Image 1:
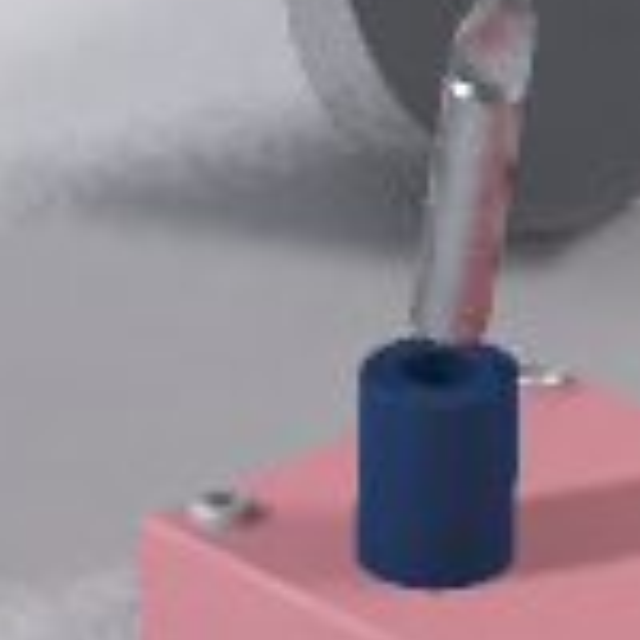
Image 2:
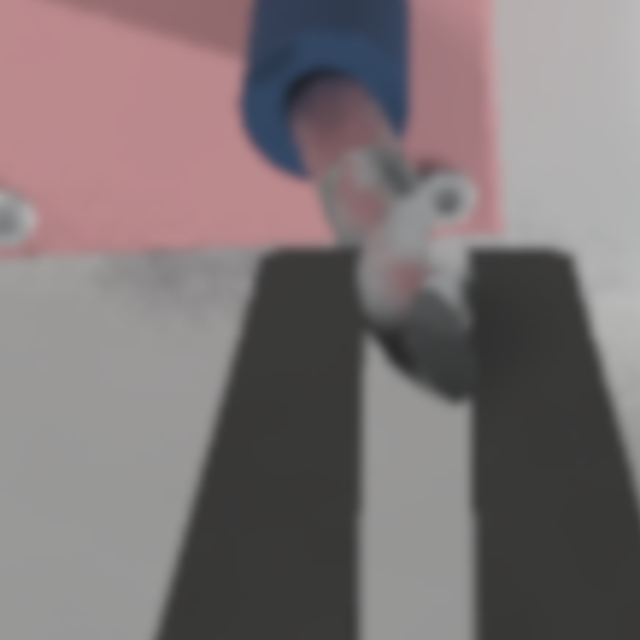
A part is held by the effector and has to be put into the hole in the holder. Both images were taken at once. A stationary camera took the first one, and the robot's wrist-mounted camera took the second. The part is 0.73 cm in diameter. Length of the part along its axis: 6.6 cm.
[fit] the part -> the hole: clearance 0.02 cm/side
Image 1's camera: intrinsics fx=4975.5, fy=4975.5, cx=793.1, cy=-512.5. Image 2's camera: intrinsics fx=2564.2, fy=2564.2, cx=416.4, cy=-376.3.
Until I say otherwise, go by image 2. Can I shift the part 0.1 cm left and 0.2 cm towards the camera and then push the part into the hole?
No. That move goes the wrong way. Tilt the part's back end 6° left and 17° away from the camera, pivoting on its leading end. Shift the part 0.1 cm left and 0.2 cm away from the camera. Then push it straight in.
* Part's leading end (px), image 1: (449, 322)
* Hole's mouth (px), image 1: (440, 367)
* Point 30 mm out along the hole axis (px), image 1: (447, 62)
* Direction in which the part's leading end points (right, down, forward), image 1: [-0.15, 0.84, 0.53]
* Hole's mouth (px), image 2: (324, 109)
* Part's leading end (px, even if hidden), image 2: (334, 117)
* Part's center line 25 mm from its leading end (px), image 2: (366, 185)
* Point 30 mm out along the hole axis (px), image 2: (310, 303)
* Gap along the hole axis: 0.6 cm
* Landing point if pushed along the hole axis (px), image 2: (336, 86)
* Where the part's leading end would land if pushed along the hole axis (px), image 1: (447, 378)
